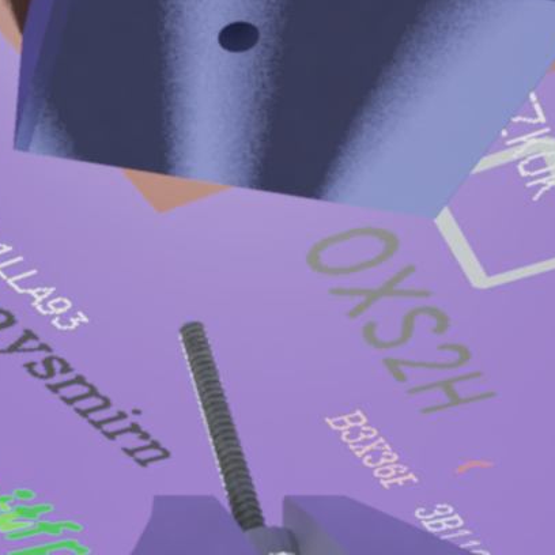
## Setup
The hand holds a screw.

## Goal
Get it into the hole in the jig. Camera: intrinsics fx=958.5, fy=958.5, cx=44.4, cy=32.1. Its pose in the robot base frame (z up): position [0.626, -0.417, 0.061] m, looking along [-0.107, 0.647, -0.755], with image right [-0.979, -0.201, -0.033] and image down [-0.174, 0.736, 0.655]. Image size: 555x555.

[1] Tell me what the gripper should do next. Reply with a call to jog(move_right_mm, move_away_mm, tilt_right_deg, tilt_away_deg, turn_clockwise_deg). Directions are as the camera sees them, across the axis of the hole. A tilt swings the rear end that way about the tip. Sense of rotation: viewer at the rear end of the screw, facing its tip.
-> jog(7.8, -40.5, -10, -1, 0)
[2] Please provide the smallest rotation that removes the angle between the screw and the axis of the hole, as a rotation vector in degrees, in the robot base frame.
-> [-3, 10, 0]
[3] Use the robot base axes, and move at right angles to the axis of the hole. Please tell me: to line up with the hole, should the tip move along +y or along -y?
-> -y
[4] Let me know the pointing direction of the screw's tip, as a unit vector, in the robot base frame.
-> [0.17, 0.05, -0.98]
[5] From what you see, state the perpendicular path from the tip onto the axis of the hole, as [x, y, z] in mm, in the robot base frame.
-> [8.3, -40.4, 0.0]
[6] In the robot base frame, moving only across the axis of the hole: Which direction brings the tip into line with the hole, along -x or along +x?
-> +x
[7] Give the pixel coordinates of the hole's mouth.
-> (238, 37)
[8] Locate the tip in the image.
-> (190, 327)
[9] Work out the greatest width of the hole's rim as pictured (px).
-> 43 px
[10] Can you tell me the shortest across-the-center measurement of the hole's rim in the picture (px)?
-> 31 px
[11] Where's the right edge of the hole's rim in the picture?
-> (259, 34)
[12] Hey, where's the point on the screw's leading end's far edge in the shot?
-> (191, 334)
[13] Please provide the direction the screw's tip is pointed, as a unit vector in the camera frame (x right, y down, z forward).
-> [-0.15, -0.63, 0.76]
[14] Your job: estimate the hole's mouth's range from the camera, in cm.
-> 8.1 cm
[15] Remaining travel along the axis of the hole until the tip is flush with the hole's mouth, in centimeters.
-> 0.1 cm
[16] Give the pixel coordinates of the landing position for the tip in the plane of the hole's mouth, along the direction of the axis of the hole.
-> (189, 317)
